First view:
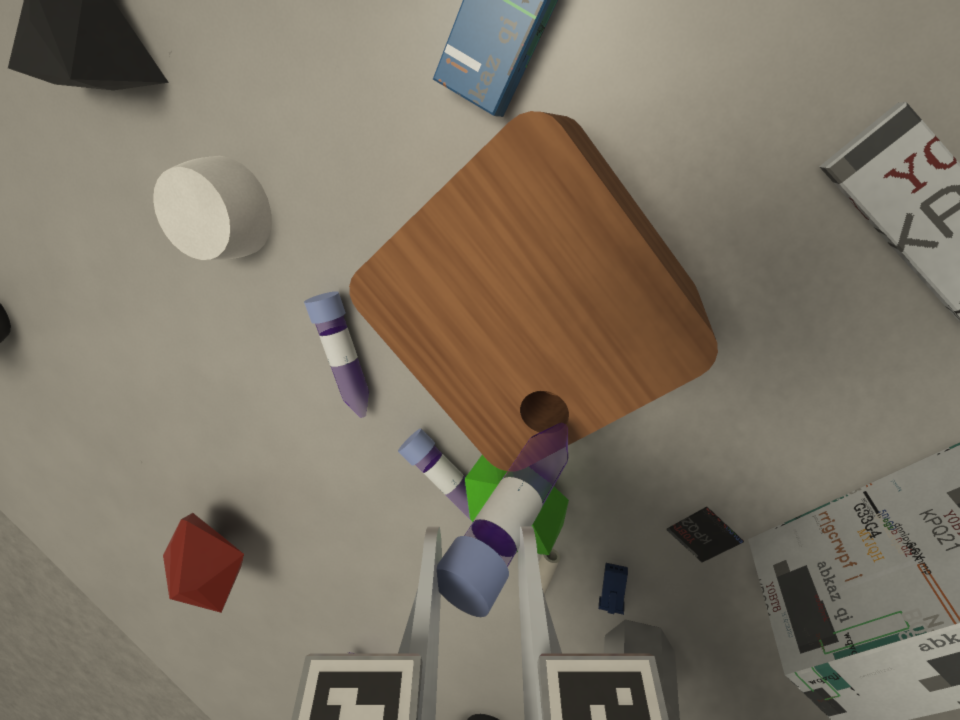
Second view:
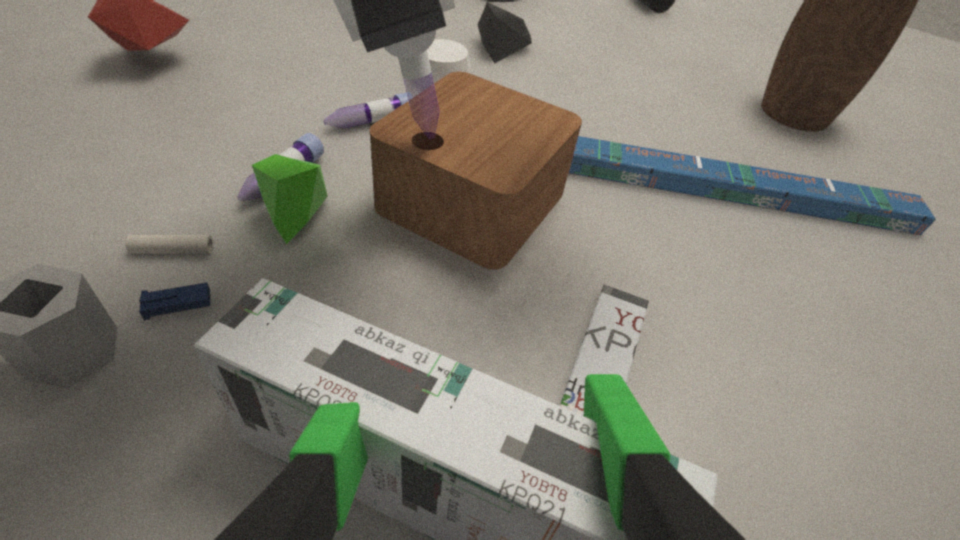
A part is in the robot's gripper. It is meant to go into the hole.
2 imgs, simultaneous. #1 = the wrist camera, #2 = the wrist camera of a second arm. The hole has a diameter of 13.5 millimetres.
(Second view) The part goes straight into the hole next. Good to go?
No. Tilt the part's rear end 14.2° right and 11.2° towards the camera, pivoting on its tip. Move the part 1.4 mm left and 5.7 mm away from the camera. Then guide it straight in.
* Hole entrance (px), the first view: (544,412)
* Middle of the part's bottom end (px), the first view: (562,426)
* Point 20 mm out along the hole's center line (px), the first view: (530,454)
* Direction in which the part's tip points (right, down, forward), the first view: [0.50, -0.53, 0.68]
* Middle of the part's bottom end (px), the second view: (431,137)
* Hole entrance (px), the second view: (427,140)
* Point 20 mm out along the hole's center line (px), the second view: (429,96)
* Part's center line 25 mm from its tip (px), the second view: (416,73)
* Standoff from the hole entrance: 5.4 mm
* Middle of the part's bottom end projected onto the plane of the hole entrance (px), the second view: (430,148)
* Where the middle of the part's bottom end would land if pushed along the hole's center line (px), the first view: (565,416)
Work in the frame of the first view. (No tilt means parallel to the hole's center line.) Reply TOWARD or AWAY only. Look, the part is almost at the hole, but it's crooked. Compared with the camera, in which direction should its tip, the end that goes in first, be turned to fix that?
AWAY
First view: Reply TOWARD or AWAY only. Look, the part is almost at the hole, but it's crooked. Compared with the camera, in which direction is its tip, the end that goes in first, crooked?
TOWARD
